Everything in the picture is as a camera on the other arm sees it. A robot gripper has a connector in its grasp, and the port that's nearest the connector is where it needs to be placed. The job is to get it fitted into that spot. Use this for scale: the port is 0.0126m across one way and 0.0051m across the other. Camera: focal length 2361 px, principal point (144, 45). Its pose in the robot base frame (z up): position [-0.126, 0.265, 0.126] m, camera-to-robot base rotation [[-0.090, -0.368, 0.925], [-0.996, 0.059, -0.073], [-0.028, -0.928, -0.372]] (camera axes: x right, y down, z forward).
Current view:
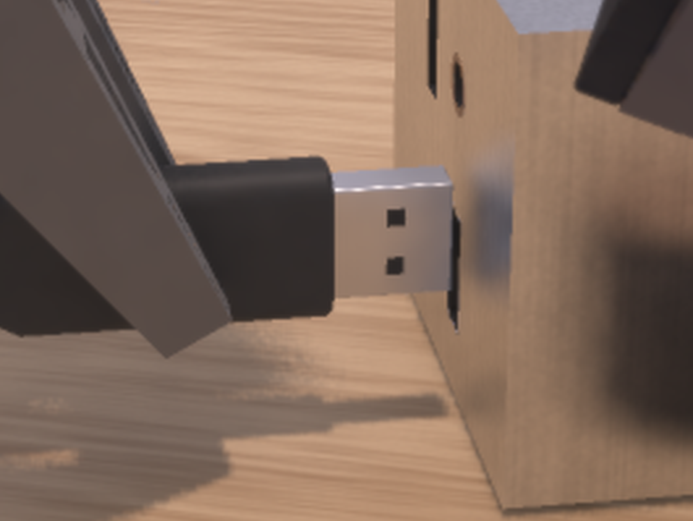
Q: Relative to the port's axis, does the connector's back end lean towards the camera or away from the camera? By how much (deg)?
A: 0°

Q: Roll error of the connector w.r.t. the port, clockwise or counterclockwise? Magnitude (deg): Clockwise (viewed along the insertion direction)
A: 0°

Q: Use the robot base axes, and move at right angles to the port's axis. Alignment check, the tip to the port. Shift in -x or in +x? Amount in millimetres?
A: +x, 2.5 mm

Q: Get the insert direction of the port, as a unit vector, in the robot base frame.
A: [0.00, -1.00, 0.00]

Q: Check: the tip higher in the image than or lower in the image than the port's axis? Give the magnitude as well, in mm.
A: higher, 4.0 mm

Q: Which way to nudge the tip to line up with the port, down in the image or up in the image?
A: down

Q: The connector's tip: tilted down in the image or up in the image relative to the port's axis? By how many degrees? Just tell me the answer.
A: 0°

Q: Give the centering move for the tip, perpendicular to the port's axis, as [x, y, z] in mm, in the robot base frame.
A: [2.5, 0.0, -5.7]

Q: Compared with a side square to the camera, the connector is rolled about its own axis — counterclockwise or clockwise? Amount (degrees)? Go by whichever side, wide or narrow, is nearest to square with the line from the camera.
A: clockwise, 27°

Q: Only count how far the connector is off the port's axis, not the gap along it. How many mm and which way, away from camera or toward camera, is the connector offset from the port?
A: 4.8 mm toward the camera.
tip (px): (447, 228)
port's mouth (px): (454, 267)
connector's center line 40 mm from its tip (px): (47, 254)
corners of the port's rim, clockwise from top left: (450, 201), (460, 222), (458, 334), (447, 310)
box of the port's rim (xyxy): [447, 201, 460, 334]
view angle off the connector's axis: 79°
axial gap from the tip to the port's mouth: 1.3 mm
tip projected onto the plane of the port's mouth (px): (460, 227)
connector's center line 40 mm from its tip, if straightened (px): (47, 254)
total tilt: 0°
